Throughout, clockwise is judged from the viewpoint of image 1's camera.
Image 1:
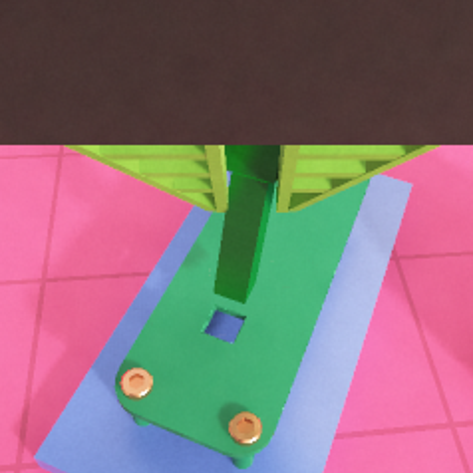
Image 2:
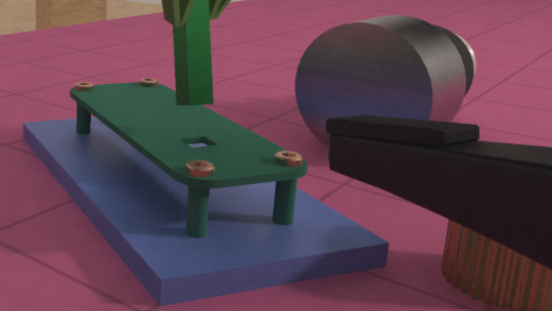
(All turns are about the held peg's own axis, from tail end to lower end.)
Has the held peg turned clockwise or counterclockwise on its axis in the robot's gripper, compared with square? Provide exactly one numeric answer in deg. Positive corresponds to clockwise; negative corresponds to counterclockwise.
19
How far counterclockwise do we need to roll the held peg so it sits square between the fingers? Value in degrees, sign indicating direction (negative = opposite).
19
